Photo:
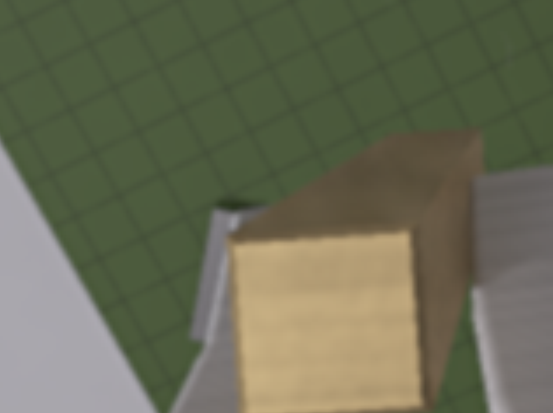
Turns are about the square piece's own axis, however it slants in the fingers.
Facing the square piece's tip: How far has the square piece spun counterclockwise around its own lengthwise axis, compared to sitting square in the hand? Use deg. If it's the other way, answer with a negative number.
4
